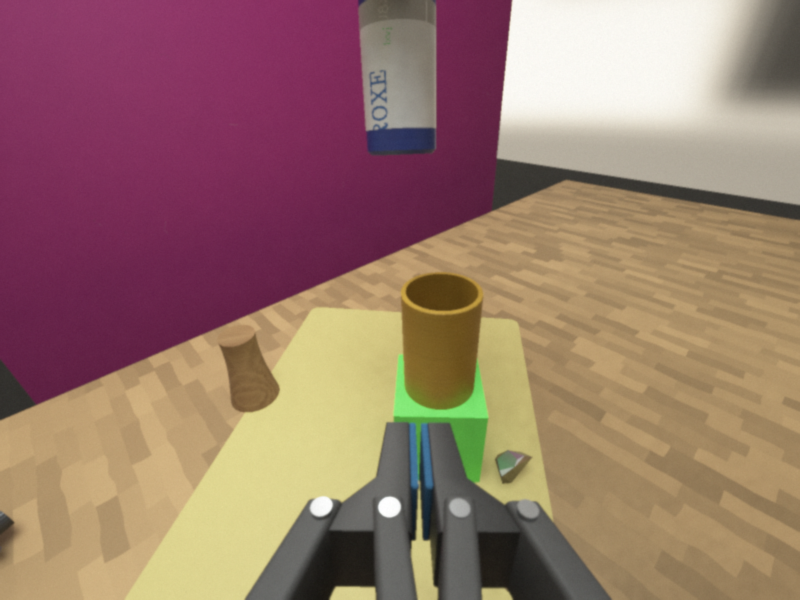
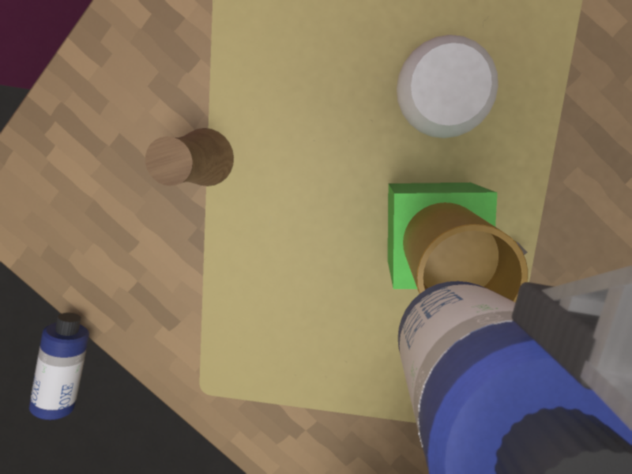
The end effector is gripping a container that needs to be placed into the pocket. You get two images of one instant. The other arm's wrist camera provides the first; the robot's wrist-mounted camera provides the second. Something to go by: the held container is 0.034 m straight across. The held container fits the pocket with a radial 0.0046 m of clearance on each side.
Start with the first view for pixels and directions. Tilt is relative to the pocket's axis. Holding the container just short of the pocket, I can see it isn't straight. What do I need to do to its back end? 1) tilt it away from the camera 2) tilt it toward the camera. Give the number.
2
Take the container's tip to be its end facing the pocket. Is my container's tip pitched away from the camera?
No.
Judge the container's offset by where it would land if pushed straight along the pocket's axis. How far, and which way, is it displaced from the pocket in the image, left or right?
22 mm left
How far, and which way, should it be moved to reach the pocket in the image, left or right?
22 mm right
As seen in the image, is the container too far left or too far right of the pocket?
Too far left
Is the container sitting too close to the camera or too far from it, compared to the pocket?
Too far
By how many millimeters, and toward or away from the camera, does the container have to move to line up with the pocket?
4 mm toward the camera.
